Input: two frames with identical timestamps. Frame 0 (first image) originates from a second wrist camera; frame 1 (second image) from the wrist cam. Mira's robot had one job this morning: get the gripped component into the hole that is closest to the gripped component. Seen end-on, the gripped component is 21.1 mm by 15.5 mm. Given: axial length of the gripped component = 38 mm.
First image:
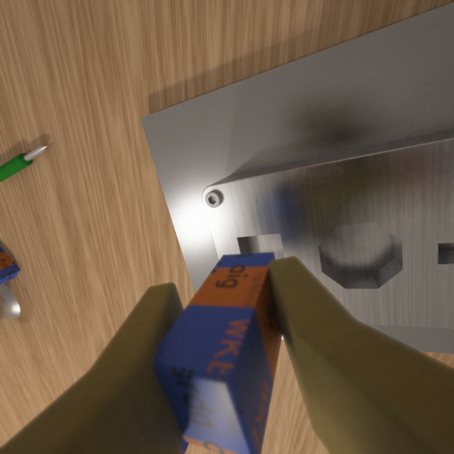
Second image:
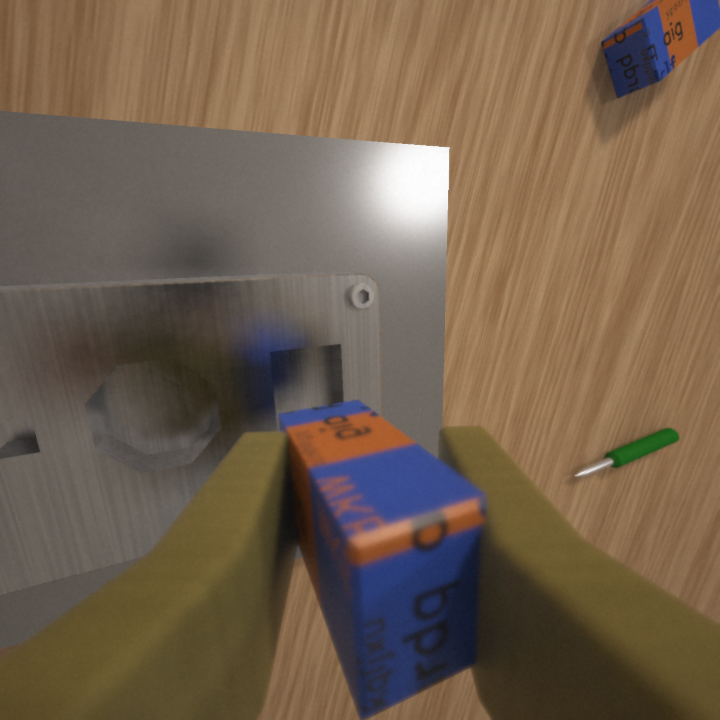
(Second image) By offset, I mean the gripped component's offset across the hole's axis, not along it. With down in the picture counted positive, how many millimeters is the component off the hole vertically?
5 mm
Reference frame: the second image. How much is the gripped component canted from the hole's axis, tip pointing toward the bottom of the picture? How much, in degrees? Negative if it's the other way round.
3
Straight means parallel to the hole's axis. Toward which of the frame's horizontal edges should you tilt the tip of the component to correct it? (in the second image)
Toward the top edge
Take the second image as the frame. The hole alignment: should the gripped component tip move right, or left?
Right
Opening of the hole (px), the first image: [263, 262]
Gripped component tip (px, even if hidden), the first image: [255, 282]
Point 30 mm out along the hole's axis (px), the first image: [241, 311]
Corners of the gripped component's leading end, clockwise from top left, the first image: [226, 255], [272, 253], [283, 309], [241, 307]
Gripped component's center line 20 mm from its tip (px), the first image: [235, 333]
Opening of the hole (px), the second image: [309, 393]
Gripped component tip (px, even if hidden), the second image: [322, 457]
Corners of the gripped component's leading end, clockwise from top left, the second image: [281, 415], [353, 402], [359, 493], [291, 512]
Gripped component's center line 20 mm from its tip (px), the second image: [361, 513]
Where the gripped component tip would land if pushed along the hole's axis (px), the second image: [297, 414]
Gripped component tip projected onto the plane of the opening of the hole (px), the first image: [269, 249]
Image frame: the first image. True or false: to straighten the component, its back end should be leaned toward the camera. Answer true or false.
true
